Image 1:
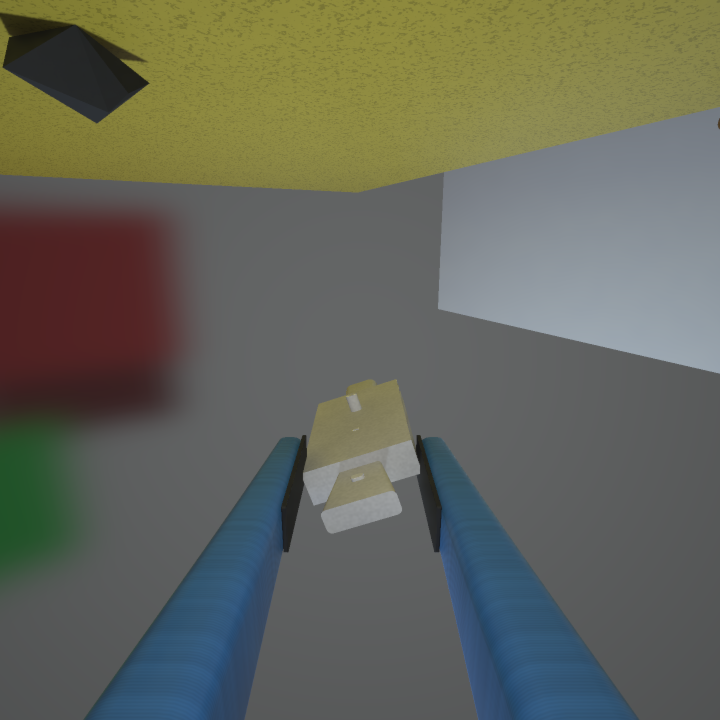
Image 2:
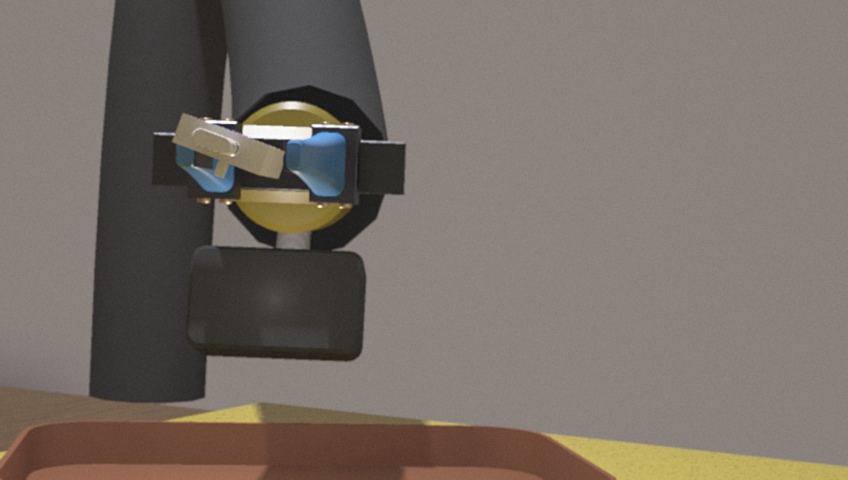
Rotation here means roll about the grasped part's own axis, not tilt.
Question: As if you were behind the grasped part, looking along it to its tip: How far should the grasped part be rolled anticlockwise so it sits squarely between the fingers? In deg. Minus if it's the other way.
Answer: -19
